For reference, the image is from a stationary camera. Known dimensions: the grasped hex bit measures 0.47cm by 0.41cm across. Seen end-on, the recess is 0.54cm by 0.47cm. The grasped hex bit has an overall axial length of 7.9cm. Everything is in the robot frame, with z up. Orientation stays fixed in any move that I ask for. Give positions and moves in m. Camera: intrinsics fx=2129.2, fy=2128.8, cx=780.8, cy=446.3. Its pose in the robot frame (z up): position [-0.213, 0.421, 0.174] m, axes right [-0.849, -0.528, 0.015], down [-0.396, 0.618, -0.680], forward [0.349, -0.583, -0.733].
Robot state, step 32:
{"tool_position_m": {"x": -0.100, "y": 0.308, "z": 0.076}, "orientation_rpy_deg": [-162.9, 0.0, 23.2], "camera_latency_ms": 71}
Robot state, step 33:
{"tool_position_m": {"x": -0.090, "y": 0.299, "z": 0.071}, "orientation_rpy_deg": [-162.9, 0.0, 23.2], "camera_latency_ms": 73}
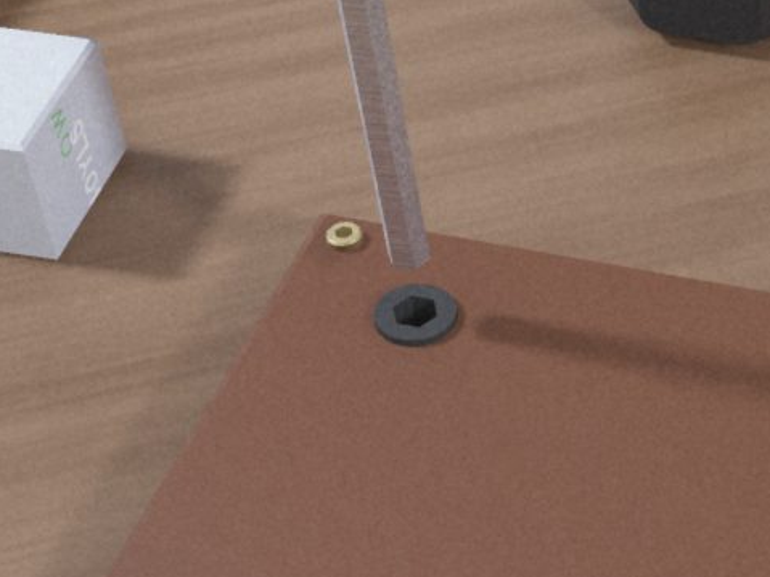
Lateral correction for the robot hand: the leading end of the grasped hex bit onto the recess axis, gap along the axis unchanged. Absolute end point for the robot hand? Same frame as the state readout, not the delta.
{"x": -0.090, "y": 0.300, "z": 0.071}
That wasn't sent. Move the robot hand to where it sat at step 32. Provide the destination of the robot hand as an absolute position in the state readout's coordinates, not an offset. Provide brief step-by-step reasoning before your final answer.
Now at {"x": -0.090, "y": 0.299, "z": 0.071}
Move by {"x": -0.010, "y": 0.009, "z": 0.005}
x: -0.090 - 0.010 = -0.100
y: 0.299 + 0.009 = 0.308
z: 0.071 + 0.005 = 0.076
So: {"x": -0.100, "y": 0.308, "z": 0.076}
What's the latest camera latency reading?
73 ms
